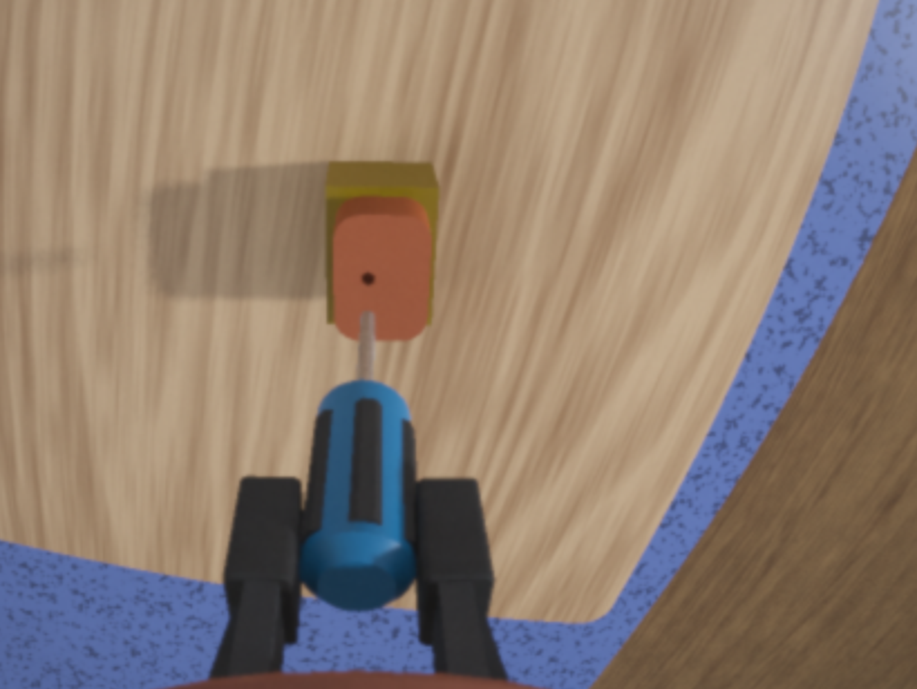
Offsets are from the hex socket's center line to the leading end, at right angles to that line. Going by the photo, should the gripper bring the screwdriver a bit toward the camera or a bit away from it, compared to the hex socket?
A bit toward the camera, 1 mm.
